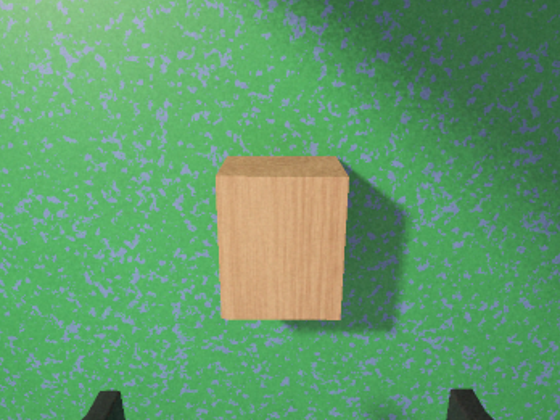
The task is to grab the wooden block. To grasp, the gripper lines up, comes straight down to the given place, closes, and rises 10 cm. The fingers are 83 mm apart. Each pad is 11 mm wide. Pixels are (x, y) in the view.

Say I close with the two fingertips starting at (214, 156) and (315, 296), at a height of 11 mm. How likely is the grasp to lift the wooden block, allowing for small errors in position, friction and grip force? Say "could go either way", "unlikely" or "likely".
likely
